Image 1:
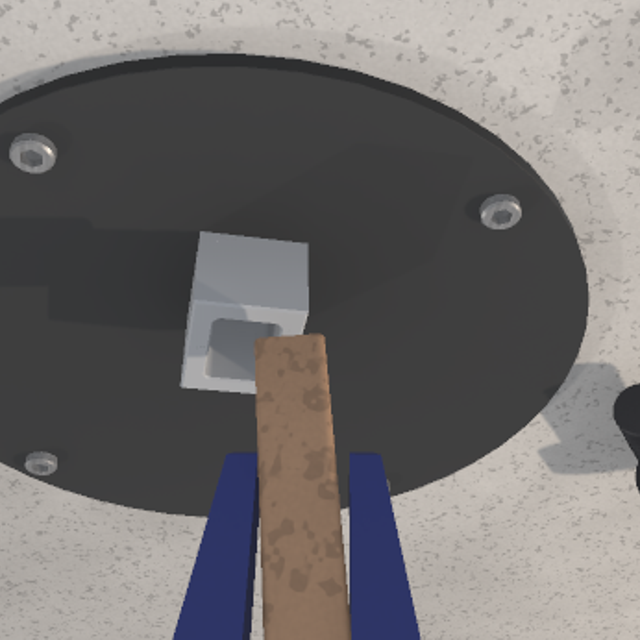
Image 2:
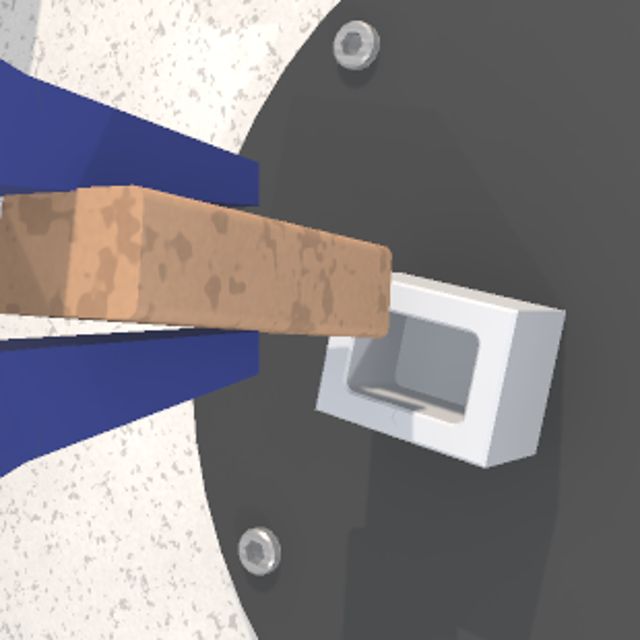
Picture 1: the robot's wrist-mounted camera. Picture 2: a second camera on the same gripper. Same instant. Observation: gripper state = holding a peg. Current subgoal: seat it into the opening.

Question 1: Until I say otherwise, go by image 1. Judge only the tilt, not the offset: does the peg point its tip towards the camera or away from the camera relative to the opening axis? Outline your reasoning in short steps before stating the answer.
If it were straight, the peg would be seen about 54° from end-on
It's seen about 58° from end-on
Its tail end leans 58 - 54 = 4° away from the camera, so its tip points towards the camera
Answer: Towards
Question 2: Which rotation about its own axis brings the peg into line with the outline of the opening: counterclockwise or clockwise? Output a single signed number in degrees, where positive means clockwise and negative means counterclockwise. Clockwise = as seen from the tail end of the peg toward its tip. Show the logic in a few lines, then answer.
Across its tip, its midline runs from [256, 367] to [324, 362]
Matched to the opening, that would run from [257, 363] to [323, 365]
So it's rolled about 11° counterclockwise
Answer: 11
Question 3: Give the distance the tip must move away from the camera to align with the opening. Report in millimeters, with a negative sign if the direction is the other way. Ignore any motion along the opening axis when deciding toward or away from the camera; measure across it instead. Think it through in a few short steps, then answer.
Image 1: tip at [290, 364], opening at [241, 352]
Image 2: tip at [328, 291], opening at [408, 363]
Let g be the gap along the axis, d the offset away from image 1's camera, and s the offset to the right in image 1
s ≈ 7.7 mm
In image 1 it looks 1.5 mm out along the axis: 0.8 g + 0.6 d - 0.02 s = 1.5
In image 2 it looks 8.3 mm out along the axis: 0.48 g - 0.86 d - 0.16 s = 8.3
Solving: g = 7.3 mm, d = -7.0 mm
Answer: 7.0
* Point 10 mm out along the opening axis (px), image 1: [239, 405]
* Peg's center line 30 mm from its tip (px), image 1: [303, 563]
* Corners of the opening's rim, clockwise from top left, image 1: [214, 319], [281, 325], [266, 383], [203, 378]
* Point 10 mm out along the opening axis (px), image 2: [364, 366]
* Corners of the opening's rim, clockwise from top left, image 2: [360, 303], [479, 335], [460, 427], [343, 389]
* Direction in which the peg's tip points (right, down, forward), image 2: [0.55, 0.09, 0.83]
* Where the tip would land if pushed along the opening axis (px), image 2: [362, 292]
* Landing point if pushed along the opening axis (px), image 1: [290, 326]
